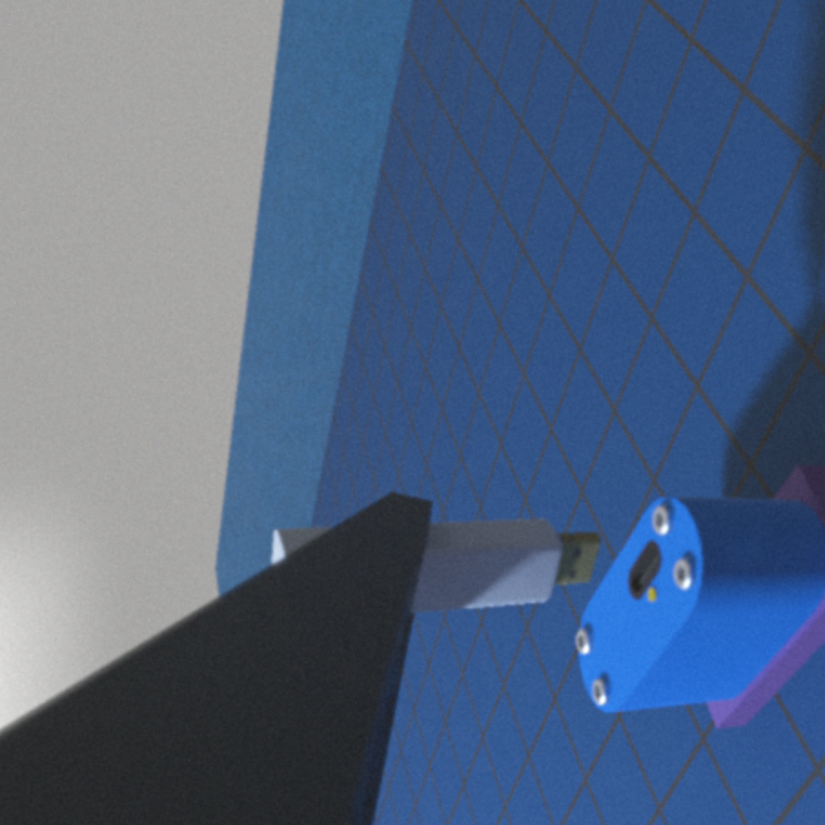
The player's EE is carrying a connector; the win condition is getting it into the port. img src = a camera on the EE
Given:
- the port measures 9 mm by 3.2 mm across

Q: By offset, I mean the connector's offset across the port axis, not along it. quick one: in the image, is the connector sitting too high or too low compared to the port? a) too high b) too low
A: a
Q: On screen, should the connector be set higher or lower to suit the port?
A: lower
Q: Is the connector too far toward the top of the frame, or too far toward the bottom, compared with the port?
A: Too far toward the top
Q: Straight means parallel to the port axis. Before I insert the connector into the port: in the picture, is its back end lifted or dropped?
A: Dropped
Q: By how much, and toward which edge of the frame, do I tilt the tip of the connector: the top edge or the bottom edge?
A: 2.6° toward the bottom edge
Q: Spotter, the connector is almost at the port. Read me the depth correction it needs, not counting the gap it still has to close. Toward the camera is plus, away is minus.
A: -3 mm
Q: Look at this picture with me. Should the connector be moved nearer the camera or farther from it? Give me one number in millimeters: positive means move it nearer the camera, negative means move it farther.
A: -3 mm
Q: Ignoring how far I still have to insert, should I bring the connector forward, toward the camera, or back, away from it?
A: I should bring it back.
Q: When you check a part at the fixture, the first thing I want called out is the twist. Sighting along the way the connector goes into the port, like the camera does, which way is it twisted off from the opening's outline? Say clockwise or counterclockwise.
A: counterclockwise
